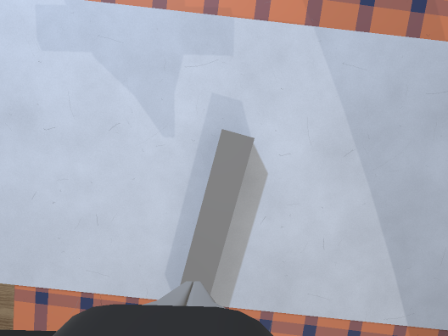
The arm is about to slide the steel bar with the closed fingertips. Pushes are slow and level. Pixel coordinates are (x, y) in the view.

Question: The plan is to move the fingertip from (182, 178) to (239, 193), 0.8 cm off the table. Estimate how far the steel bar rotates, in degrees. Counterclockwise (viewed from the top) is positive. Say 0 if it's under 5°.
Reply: -26
